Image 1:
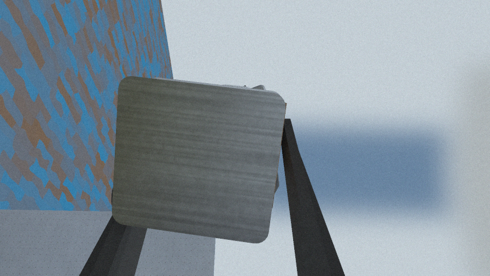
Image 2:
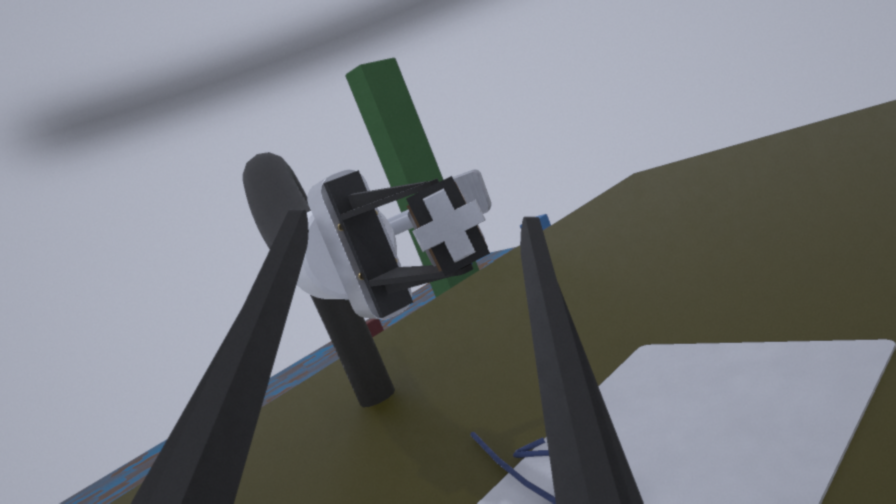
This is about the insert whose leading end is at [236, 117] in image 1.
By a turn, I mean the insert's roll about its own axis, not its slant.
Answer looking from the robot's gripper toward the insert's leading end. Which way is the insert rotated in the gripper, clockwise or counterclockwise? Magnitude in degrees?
5° clockwise
